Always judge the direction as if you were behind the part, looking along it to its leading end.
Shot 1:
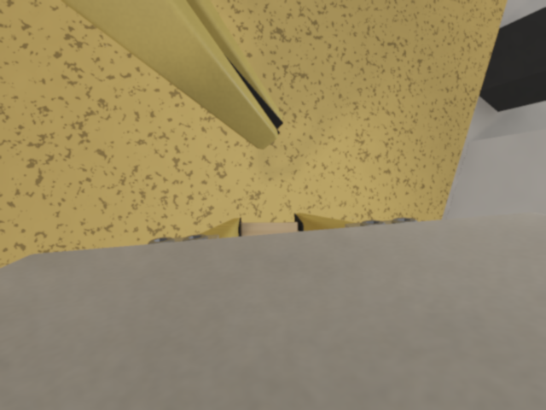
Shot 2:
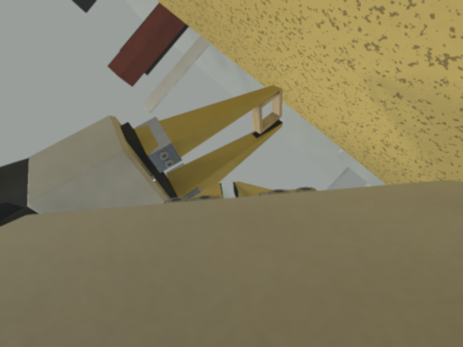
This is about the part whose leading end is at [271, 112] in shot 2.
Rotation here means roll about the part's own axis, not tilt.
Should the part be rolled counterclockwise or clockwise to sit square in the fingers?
Clockwise

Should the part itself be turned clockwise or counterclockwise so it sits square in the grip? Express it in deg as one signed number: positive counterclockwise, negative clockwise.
-4.5
